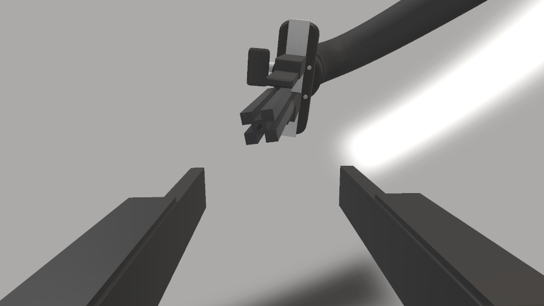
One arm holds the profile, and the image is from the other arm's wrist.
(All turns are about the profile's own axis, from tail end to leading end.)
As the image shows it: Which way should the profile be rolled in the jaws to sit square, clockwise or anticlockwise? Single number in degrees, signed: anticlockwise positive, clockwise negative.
-15
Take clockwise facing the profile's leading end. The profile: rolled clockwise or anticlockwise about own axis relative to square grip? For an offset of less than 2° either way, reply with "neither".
anticlockwise
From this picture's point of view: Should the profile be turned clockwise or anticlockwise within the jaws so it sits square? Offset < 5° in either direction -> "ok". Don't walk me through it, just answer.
clockwise
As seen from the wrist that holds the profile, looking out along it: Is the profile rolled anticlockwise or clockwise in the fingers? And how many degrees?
15° clockwise
